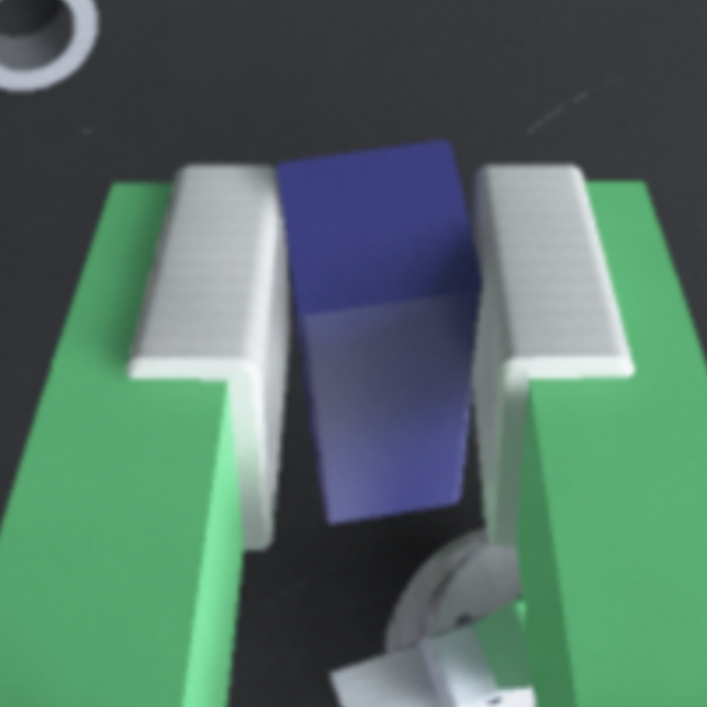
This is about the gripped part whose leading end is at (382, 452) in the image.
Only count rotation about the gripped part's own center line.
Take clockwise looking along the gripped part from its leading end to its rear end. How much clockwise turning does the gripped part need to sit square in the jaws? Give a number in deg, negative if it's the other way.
-9
